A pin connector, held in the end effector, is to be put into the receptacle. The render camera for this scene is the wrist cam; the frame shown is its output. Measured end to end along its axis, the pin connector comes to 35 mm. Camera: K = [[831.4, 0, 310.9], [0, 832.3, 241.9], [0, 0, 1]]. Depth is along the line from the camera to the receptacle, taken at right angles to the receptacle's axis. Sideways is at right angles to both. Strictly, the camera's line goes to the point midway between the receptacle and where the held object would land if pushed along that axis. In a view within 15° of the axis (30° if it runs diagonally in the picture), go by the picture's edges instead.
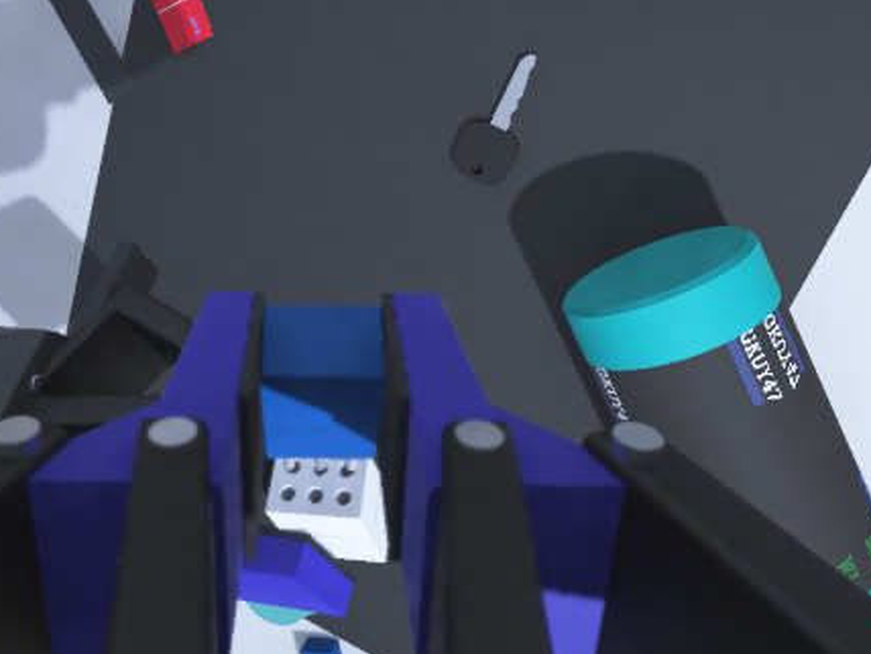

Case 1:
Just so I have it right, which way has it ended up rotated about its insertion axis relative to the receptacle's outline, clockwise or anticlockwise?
Anticlockwise

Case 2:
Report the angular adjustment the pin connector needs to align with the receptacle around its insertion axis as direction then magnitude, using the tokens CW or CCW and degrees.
CW 9

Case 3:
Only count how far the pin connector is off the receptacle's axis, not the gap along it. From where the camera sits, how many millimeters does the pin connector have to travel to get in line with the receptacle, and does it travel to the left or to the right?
3 mm, to the left

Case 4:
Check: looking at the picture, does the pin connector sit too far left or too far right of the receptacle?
Too far right

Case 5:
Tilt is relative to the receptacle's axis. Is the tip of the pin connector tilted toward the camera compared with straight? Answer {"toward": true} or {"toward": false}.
{"toward": false}

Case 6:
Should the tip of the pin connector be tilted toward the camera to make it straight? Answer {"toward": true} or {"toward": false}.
{"toward": true}

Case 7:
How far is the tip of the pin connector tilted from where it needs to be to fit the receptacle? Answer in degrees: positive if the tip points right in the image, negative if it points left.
-12°

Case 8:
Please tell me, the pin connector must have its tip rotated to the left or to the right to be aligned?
To the right.

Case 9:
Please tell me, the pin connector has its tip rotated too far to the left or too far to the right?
Too far to the left.
